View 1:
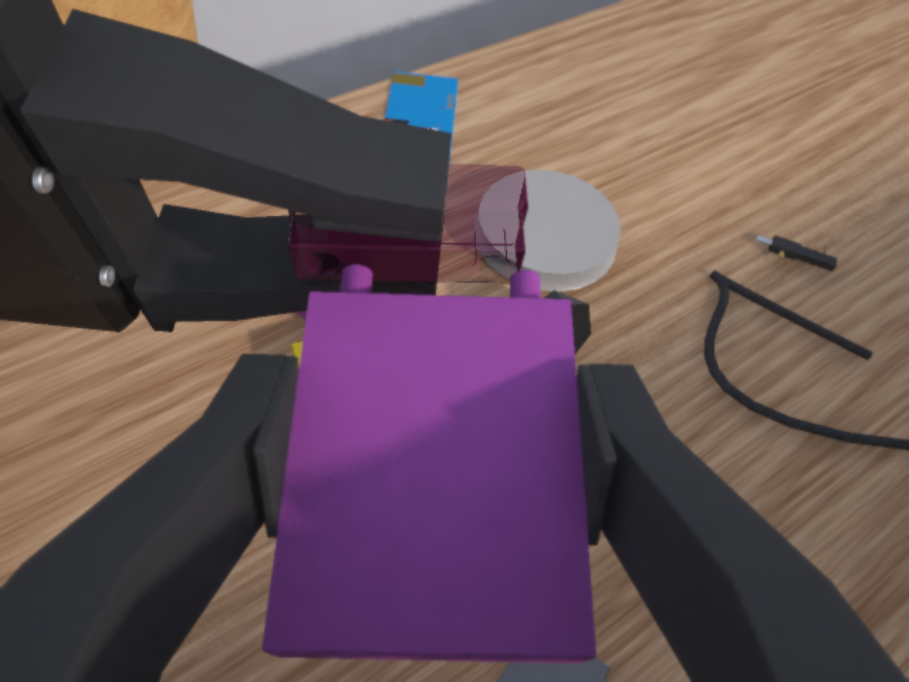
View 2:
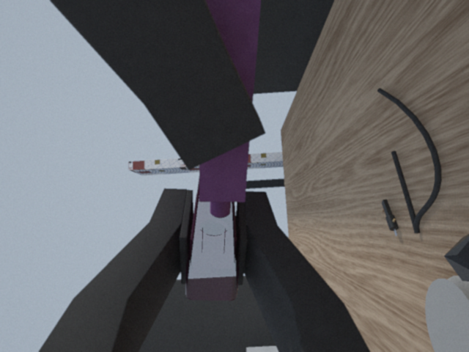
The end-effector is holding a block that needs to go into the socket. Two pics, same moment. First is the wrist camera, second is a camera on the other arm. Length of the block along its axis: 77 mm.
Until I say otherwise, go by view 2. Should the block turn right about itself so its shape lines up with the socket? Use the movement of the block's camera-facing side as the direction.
no

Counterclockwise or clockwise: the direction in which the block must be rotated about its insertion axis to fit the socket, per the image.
clockwise

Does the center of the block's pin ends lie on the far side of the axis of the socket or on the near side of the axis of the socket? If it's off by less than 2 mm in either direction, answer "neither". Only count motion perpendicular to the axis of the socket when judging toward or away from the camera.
far side

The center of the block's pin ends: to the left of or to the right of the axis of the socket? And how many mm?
1.0 mm right

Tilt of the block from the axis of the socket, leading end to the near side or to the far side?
far side
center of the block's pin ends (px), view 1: (441, 273)
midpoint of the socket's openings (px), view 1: (408, 266)
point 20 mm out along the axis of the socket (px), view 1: (407, 346)
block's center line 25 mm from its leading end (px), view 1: (438, 376)
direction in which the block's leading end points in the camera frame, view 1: [0.02, -0.88, 0.47]
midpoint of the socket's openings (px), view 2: (215, 197)
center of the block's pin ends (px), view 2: (218, 185)
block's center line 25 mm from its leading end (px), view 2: (220, 120)
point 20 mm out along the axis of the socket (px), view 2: (216, 144)
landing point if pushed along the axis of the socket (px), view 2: (218, 187)
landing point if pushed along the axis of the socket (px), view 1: (441, 269)
